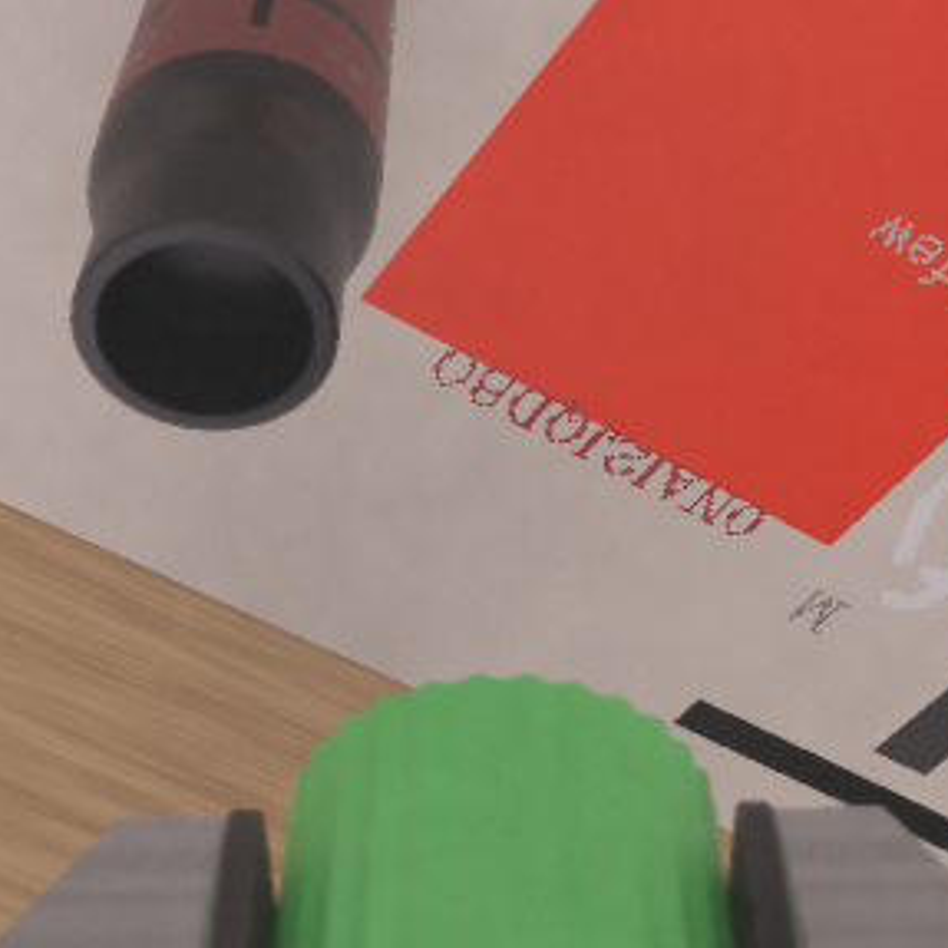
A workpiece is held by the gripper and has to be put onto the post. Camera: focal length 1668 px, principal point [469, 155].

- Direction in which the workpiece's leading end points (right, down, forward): [0.01, -0.51, 0.86]
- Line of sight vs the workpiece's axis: 52.6°
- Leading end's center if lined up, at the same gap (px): [124, 704]
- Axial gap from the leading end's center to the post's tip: 32.9 mm
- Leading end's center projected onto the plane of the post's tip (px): [494, 439]
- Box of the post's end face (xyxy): [69, 221, 338, 434]
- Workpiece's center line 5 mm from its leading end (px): [503, 899]
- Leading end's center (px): [502, 822]
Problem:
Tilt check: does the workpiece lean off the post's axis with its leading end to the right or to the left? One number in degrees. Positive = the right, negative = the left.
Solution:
+0.8
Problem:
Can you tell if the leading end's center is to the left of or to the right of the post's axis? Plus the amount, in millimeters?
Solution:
21.8 mm right
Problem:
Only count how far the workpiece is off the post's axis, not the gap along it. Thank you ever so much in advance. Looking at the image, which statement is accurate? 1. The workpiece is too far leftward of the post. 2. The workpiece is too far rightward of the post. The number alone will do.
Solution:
2
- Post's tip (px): [204, 332]
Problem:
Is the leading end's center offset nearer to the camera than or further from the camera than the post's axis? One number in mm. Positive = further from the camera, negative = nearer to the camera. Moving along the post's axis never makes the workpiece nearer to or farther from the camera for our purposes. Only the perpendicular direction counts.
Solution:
+7.9
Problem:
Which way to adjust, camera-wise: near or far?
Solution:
Near.
